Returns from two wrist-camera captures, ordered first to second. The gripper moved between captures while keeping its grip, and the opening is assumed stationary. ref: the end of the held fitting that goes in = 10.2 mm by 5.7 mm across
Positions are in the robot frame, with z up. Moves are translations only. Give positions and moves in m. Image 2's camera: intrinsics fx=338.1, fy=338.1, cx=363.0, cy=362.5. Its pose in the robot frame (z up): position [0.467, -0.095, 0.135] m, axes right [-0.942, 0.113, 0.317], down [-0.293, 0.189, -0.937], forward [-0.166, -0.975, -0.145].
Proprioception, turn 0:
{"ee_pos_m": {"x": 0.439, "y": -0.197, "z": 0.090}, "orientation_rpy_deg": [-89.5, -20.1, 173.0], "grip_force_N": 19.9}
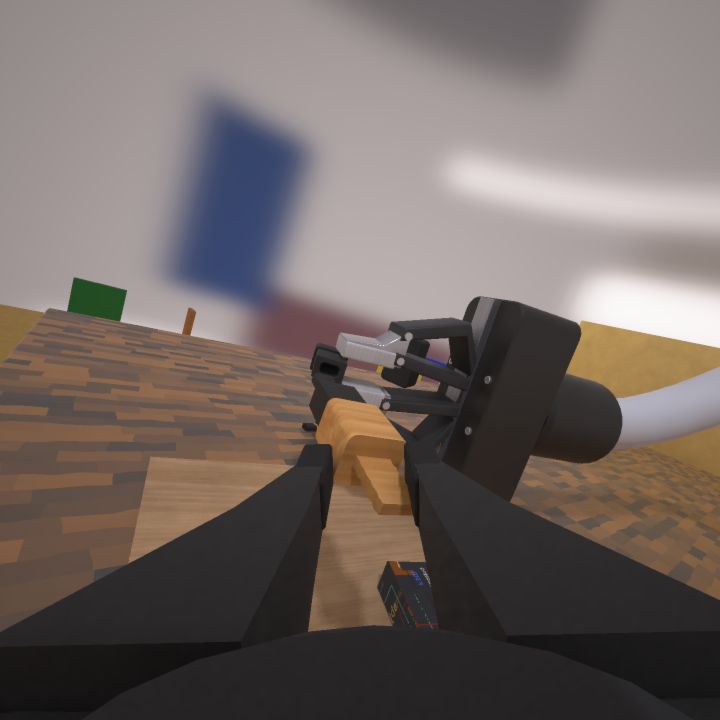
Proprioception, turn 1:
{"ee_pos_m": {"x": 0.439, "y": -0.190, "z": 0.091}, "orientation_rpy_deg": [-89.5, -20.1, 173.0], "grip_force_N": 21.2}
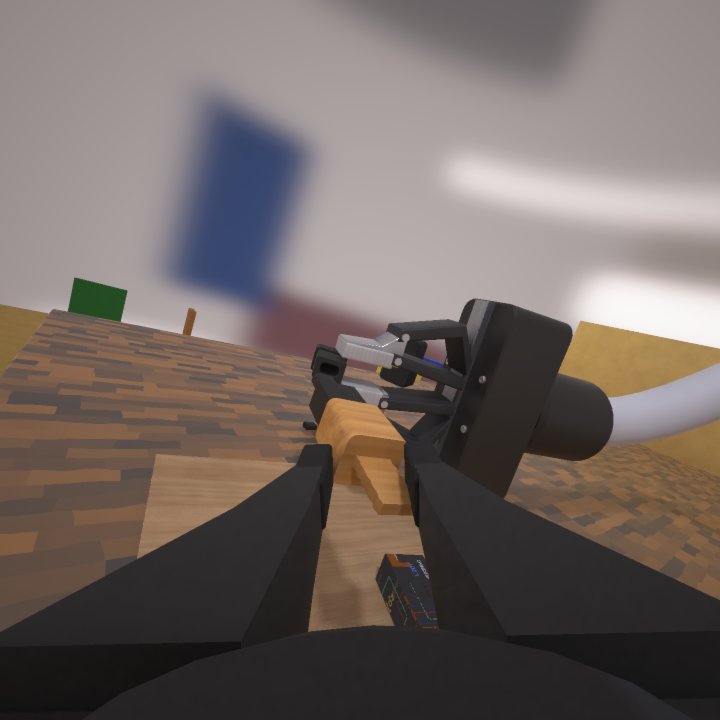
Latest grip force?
21.2 N

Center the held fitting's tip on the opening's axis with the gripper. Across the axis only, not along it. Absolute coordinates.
{"x": 0.435, "y": -0.190, "z": 0.089}
